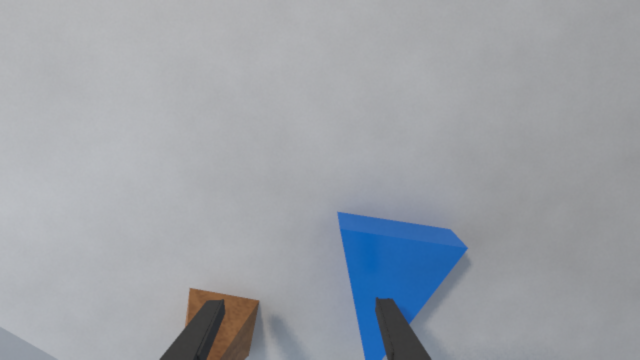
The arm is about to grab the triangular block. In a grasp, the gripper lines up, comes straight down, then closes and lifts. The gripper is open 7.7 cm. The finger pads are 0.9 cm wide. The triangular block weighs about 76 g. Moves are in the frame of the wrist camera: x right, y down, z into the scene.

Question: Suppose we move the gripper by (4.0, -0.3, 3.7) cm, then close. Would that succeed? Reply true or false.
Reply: true
